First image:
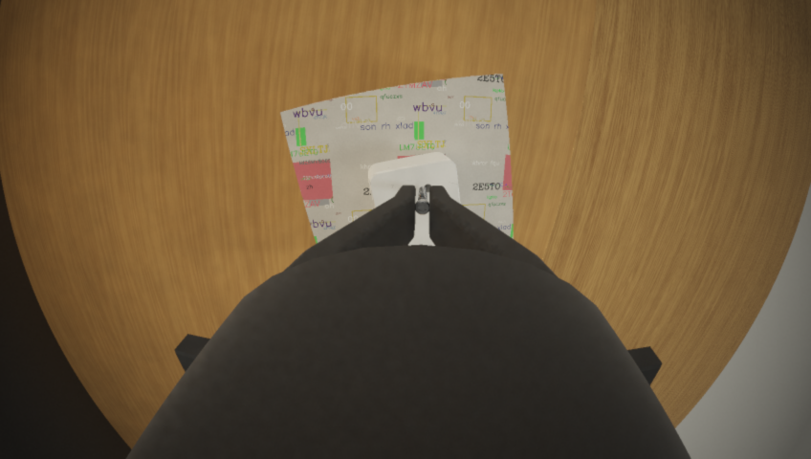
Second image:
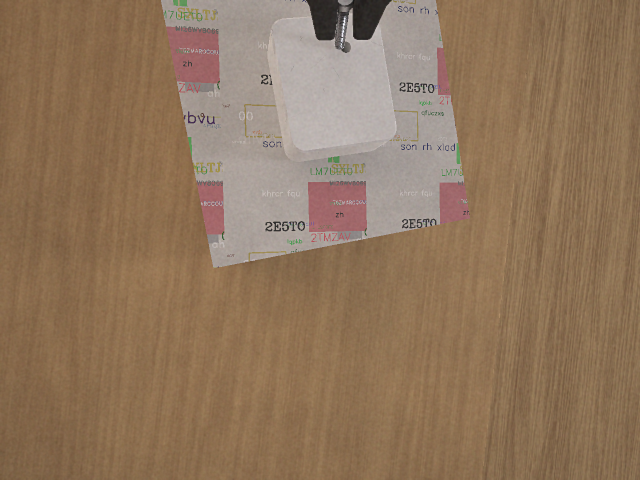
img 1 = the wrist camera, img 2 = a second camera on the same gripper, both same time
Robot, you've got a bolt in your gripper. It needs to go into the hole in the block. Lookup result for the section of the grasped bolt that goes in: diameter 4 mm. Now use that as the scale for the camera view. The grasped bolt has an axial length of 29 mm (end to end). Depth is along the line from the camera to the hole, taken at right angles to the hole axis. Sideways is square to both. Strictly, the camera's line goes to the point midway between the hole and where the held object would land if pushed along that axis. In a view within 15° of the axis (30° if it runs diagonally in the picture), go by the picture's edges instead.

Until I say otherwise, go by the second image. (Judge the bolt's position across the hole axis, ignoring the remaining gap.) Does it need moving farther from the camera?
Yes.
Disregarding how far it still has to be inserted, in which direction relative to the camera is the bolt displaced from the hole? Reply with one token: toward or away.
toward
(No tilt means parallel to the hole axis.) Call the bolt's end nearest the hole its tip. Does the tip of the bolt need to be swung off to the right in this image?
No.
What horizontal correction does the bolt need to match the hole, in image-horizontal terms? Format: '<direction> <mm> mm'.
right 2.5 mm
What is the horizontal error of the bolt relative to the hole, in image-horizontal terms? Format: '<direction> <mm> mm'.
left 2.5 mm
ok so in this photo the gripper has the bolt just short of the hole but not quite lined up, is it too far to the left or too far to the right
too far to the left
